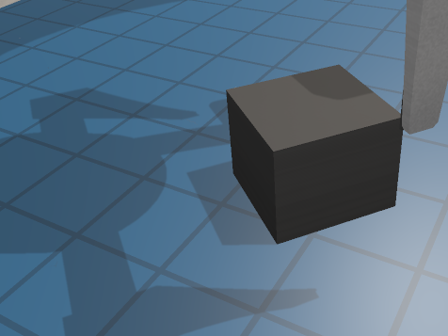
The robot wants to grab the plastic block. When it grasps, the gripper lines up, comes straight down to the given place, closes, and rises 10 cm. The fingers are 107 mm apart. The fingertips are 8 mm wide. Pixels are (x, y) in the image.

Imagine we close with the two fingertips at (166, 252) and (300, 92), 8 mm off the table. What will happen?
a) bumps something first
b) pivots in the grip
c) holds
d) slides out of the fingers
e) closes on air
d
